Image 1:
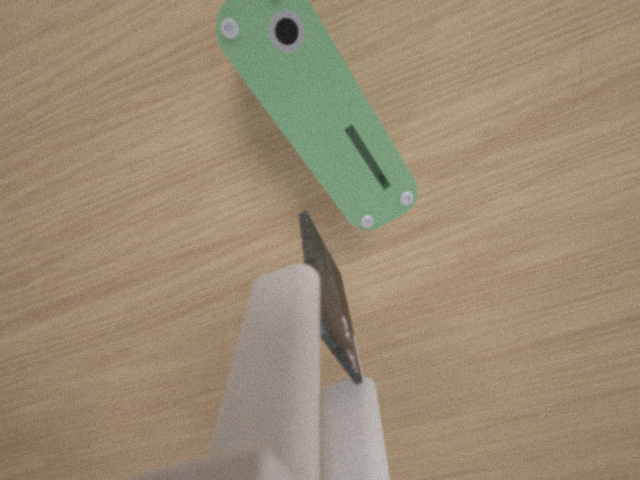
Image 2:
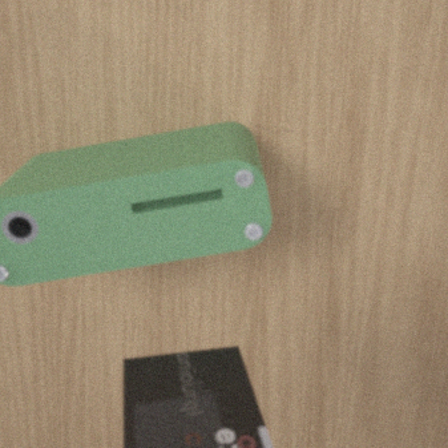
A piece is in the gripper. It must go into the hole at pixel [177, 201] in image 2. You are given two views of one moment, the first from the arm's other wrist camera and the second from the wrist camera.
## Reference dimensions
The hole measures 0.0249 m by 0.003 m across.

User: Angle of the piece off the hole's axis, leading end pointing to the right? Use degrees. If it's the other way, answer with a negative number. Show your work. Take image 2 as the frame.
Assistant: Leading end at [181, 355]
20 mm back along its center line: [195, 438]
If it were straight, that would be at [172, 443]
The difference has a component of 22.1 px to the right
At about 5.96 px/mm, that's 22.1 / 5.96 = 3.7 mm
Its rear end leans asin(3.7 / 20) = 11° that way, so its leading end points to the left
=> -11

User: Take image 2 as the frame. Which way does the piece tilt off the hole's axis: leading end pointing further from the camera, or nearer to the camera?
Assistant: Further

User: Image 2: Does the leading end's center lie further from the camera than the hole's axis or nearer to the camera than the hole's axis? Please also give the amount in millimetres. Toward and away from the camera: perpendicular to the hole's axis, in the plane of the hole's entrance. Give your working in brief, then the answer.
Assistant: Image 2: leading end at [181, 355], hole at [177, 201]
Image 1: leading end at [321, 245], hole at [368, 159]
Let g be the gap along the axis, d the offset away from image 2's camera, and s the offset to the right in image 2
s ≈ 6.4 mm
In image 2 it looks 30.9 mm out along the axis: 0.43 g + 0.9 d - 0.05 s = 30.9
In image 1 it looks -18.5 mm across the axis (right is positive): -0.99 d - 0.12 s = -18.5
Solving: g = 35.1 mm, d = 17.9 mm
=> Further, 17.9 mm

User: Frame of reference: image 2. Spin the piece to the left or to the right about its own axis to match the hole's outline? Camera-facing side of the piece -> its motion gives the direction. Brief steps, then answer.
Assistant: Across its leading end, its midline runs from [122, 362] to [238, 349]
Matched to the hole, that would run from [124, 372] to [237, 339]
So it's rolled about 12° to the right
=> Left
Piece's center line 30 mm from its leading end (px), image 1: [339, 348]
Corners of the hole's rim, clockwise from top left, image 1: [343, 129], [352, 124], [391, 185], [383, 190]
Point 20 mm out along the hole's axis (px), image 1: [377, 182]
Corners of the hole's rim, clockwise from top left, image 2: [130, 203], [221, 188], [223, 198], [133, 213]
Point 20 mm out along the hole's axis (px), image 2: [169, 238]
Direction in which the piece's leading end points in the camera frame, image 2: [-0.21, -0.24, 0.95]
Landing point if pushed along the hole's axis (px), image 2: [191, 262]
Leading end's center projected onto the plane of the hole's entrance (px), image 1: [321, 190]

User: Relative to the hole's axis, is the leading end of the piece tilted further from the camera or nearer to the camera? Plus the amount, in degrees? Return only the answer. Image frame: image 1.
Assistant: Nearer, 10 deg
